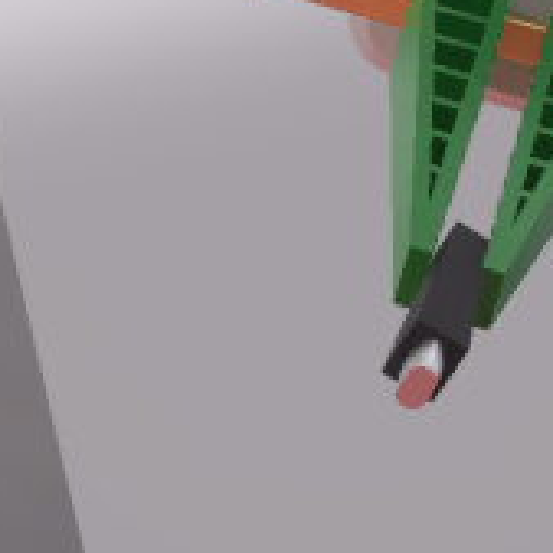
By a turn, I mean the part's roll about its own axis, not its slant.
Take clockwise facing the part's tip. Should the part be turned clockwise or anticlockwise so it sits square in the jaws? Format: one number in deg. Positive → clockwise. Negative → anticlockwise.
-16
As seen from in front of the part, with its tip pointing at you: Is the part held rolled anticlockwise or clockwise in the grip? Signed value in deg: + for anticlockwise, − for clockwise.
-16
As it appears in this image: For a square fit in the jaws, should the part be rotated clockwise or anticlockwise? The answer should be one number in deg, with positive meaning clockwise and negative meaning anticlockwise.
-16
